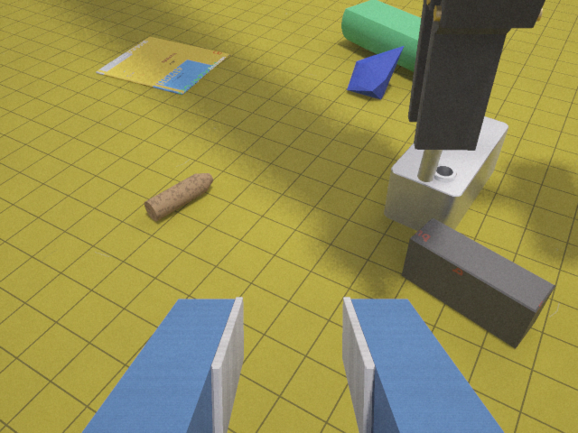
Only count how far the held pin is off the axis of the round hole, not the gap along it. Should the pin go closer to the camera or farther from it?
Farther
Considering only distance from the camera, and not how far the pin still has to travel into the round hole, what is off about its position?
It is too close to the camera
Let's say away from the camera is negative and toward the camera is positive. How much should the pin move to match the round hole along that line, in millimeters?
-9.5 mm
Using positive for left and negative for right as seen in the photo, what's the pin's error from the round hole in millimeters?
+7.7 mm
